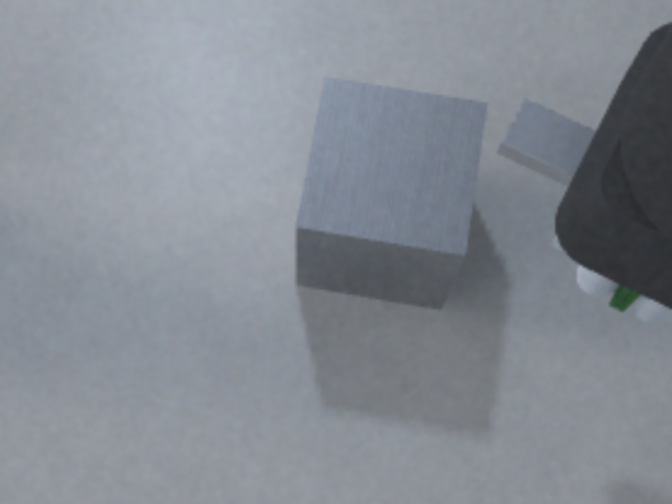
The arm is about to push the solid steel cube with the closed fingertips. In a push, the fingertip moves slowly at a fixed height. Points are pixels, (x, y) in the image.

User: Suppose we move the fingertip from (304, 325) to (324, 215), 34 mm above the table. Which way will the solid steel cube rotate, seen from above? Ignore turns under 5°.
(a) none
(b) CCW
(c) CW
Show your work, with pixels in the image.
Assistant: In the image, it goes mostly up.
The center of mass is at (386, 199). Projected to the push's height, it's at (388, 187).
The push's line passes left of the center of mass.
Pushing up, left of the center of mass, turns it clockwise.
Answer: c
